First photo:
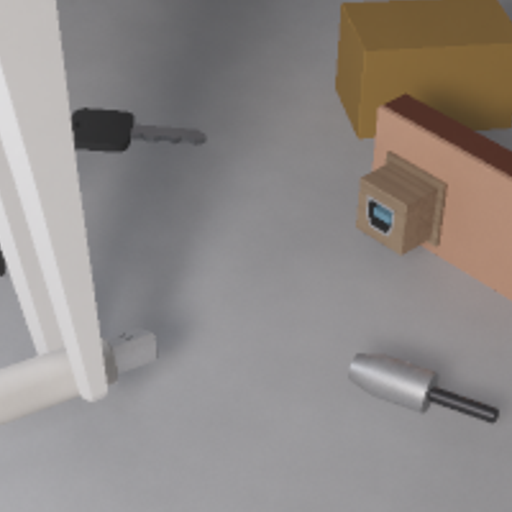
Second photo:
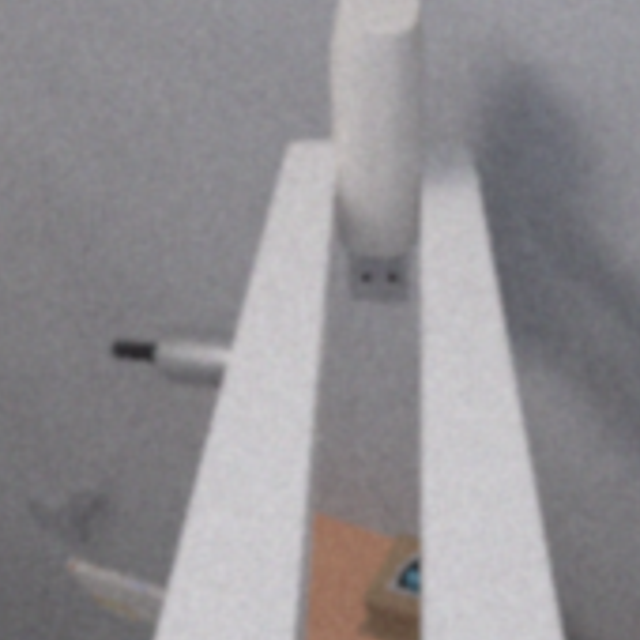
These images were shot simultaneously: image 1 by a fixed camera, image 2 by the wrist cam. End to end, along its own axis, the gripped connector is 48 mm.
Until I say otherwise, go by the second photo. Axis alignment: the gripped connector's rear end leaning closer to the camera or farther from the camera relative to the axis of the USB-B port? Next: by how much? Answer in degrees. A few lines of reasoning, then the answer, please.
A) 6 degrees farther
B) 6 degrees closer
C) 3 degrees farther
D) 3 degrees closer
If it were straight, the gripped connector would be seen about 46° from end-on
It's seen about 40° from end-on
Its rear end leans 46 - 40 = 6° closer to the camera, so its tip points farther from the camera
So: B

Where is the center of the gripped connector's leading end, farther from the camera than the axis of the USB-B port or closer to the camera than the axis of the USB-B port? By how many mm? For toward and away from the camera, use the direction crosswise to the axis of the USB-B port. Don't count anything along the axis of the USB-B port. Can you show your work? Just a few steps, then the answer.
The second photo: tip at [379, 283], USB-B port at [423, 577]
The first photo: tip at [148, 343], USB-B port at [379, 217]
Let g be the gap along the axis, d the offset away from the second photo's camera, and s the offset to the right in the second photo
s ≈ 0.7 mm
In the second photo it looks 42.0 mm out along the axis: 0.51 g + 0.86 d = 42.0
In the first photo it looks 64.5 mm out along the axis: 0.78 g + 0.17 d + 0.61 s = 64.5
Solving: g = 82.1 mm, d = 0.1 mm
So: farther, 0.1 mm

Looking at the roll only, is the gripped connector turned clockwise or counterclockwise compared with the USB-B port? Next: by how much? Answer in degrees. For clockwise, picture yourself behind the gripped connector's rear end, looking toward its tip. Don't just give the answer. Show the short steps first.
Across its tip, its midline runs from [351, 282] to [408, 283]
Matched to the USB-B port, that would run from [353, 274] to [405, 292]
So it's rolled about 24° counterclockwise
So: counterclockwise, 24 degrees

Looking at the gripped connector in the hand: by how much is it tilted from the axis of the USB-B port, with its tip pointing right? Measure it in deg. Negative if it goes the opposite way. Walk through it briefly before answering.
Tip at [379, 283]
30 mm back along its center line: [378, 127]
If it were straight, that would be at [354, 111]
The difference has a component of 21.3 px right
At about 8.11 px/mm, that's 21.3 / 8.11 = 2.6 mm
Its rear end leans asin(2.6 / 30) = 5° that way, so its tip points left
So: -5
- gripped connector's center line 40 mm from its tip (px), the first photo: [1, 397]
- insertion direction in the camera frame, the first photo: [0.69, -0.43, 0.58]
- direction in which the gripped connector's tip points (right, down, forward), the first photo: [0.78, -0.31, 0.55]
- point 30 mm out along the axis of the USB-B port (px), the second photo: [408, 494]
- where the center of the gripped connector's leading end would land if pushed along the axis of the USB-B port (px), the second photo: [426, 576]
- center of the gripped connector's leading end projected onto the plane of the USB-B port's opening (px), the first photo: [378, 218]

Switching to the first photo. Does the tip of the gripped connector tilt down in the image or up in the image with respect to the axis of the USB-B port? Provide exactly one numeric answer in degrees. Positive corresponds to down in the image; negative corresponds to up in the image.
8

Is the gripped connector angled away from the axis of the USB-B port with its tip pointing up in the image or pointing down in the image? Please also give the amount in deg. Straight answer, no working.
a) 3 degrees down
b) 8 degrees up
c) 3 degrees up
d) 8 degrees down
d
